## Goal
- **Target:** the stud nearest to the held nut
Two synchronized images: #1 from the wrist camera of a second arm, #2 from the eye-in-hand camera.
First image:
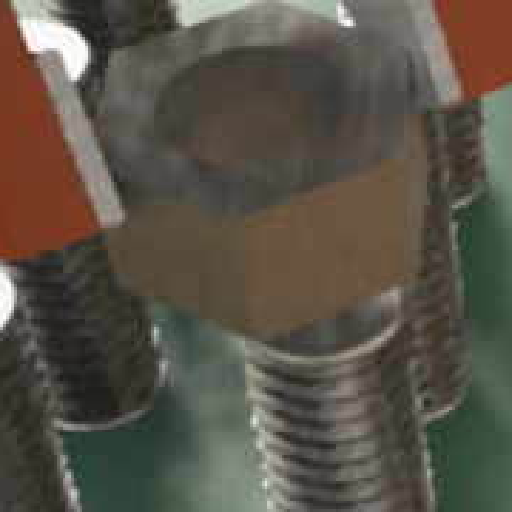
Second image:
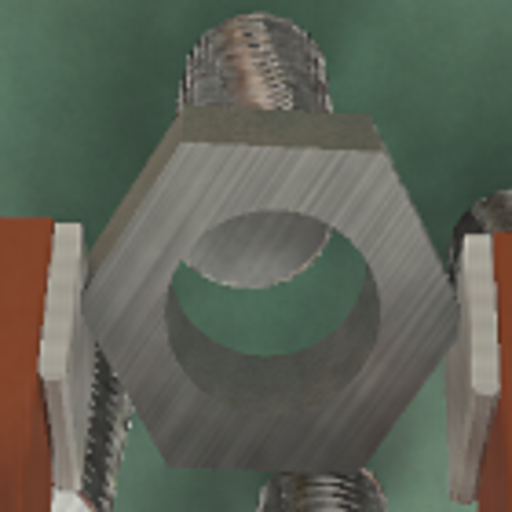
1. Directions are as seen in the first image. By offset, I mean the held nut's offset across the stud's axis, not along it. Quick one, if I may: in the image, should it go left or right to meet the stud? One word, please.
right
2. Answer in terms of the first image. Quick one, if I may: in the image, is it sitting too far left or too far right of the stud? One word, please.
left
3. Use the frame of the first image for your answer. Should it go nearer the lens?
Yes
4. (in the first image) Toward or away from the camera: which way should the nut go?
Toward the camera
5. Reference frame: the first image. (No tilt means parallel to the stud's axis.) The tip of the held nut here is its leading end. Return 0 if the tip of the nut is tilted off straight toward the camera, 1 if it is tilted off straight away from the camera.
1
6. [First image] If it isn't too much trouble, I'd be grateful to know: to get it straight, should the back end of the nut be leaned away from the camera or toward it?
Away
